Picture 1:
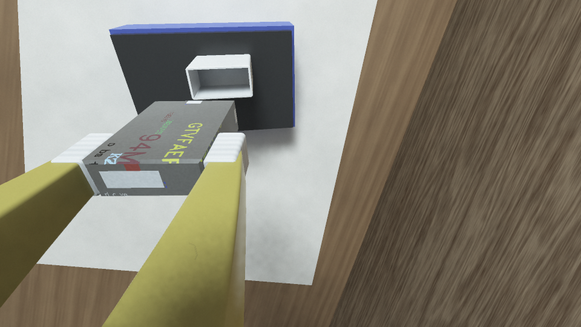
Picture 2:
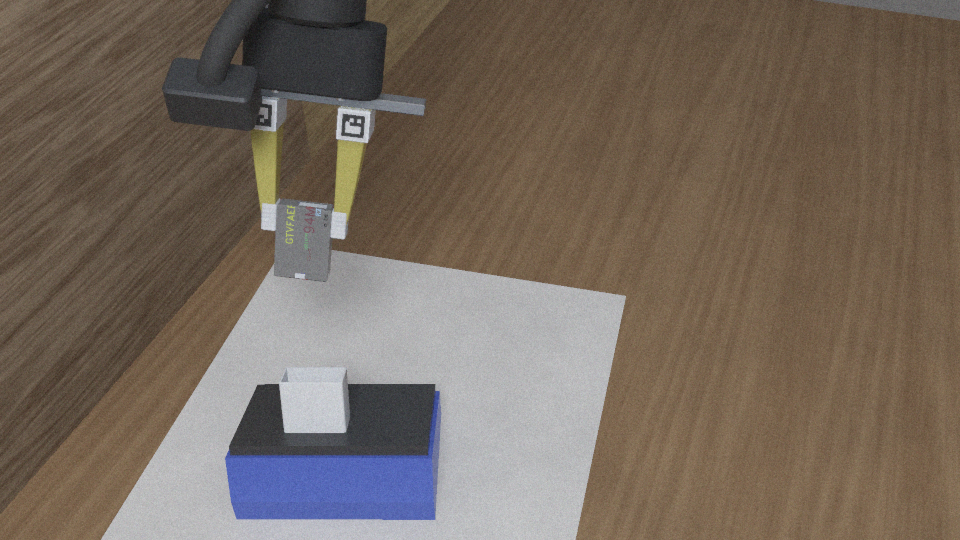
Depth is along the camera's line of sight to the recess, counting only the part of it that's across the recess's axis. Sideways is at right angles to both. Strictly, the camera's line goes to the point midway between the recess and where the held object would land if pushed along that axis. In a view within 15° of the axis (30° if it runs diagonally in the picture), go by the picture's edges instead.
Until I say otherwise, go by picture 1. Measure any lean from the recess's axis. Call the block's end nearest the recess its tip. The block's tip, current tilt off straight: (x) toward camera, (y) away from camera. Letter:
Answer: x

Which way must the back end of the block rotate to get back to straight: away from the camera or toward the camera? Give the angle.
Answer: Toward the camera, 4°

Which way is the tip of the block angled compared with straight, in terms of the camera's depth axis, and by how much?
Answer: Toward the camera, 4°

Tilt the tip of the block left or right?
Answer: Left

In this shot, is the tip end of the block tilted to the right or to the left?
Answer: It's tilted to the right.

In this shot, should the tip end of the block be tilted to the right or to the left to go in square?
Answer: It should be tilted to the left.

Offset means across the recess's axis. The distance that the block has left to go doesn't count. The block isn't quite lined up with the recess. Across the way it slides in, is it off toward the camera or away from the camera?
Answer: toward

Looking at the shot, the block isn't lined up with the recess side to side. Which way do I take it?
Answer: Right
